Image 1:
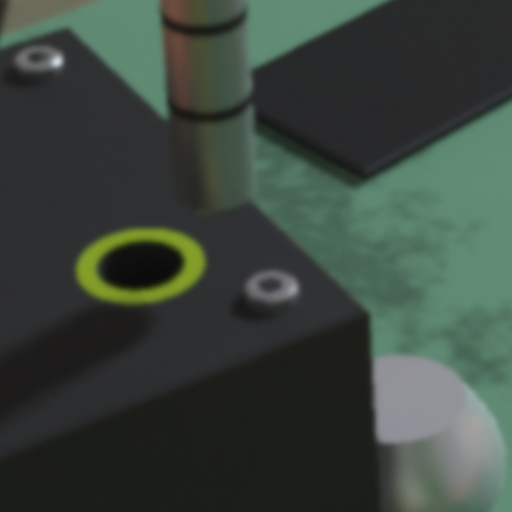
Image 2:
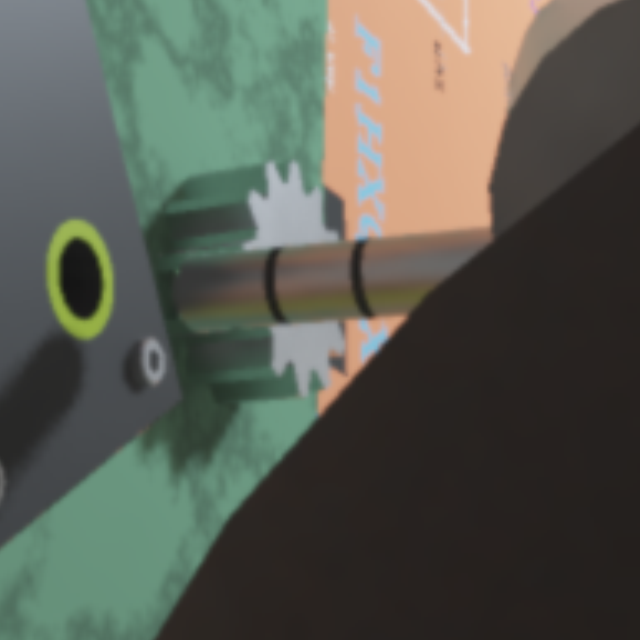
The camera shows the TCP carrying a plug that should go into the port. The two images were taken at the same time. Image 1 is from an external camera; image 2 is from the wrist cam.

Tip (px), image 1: (215, 197)
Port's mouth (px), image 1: (140, 265)
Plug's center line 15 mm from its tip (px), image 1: (205, 31)
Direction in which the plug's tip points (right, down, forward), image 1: [-0.02, 0.81, 0.59]
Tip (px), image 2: (185, 294)
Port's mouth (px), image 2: (80, 278)
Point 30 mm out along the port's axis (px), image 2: (415, 230)
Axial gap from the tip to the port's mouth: 6.5 mm
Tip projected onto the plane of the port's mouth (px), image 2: (120, 302)
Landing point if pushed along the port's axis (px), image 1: (221, 266)
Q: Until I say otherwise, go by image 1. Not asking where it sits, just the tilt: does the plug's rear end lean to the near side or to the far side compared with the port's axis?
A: Near side
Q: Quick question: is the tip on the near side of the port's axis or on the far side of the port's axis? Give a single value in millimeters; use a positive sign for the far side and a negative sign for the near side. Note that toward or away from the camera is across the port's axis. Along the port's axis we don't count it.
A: -1.2
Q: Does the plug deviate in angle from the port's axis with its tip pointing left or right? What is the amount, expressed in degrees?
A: Left, 1°
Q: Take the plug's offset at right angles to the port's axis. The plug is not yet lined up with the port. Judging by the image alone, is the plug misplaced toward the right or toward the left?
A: Toward the right
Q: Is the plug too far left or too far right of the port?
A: right
